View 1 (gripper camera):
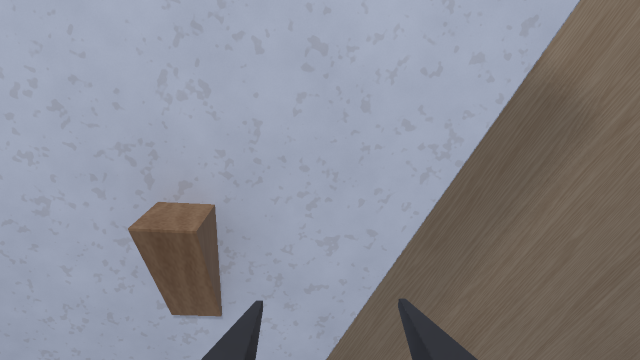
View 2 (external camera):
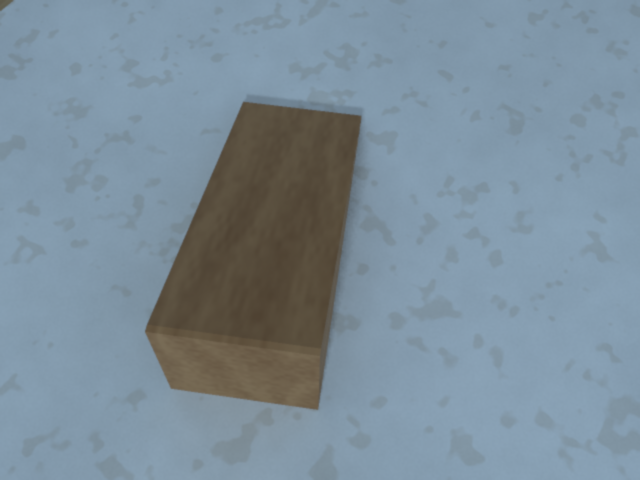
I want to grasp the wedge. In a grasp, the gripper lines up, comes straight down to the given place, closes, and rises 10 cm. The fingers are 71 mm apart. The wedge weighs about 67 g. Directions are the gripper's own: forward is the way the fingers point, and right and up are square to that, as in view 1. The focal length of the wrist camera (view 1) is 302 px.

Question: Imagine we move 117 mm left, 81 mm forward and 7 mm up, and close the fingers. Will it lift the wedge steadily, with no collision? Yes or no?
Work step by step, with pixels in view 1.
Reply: Open fingertips: (122, 219) and (217, 219)
Their height above the table: 14 mm
Way in: clear.
The fingers overlap it by 27 mm from their tips.
Width at the pads: 44 mm
Once gripped, the pads press on it head-on.
Weight: about 67 g
Center of mass: (184, 256), 33 mm horizontally from the middle of where it's gripped
The pads can hold that.
Answer: Yes
